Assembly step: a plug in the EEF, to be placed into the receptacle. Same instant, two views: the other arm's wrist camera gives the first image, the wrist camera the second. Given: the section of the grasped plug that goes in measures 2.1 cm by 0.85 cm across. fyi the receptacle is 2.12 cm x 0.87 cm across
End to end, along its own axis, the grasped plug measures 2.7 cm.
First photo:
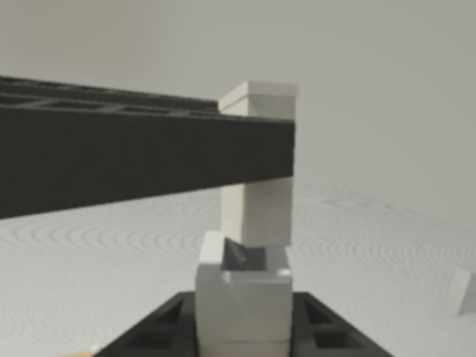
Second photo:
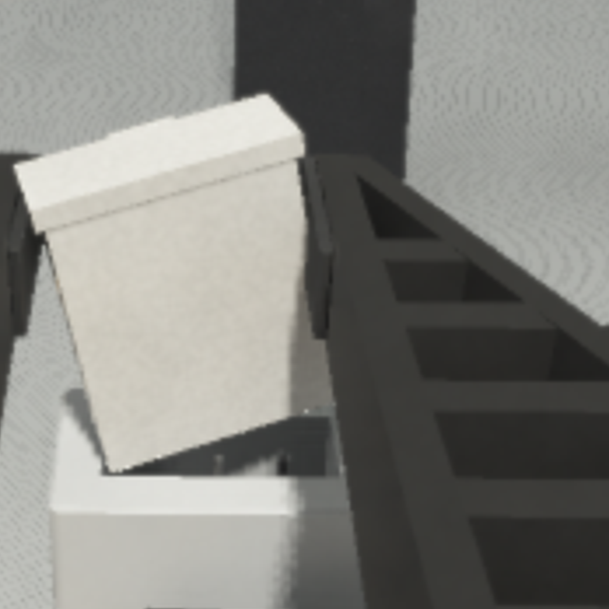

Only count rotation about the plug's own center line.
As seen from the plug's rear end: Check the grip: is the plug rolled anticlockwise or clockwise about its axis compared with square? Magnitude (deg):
15 degrees anticlockwise

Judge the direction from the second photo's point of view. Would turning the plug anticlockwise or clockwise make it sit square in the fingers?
clockwise

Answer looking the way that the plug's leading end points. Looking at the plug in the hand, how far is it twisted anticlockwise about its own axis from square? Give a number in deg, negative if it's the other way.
15
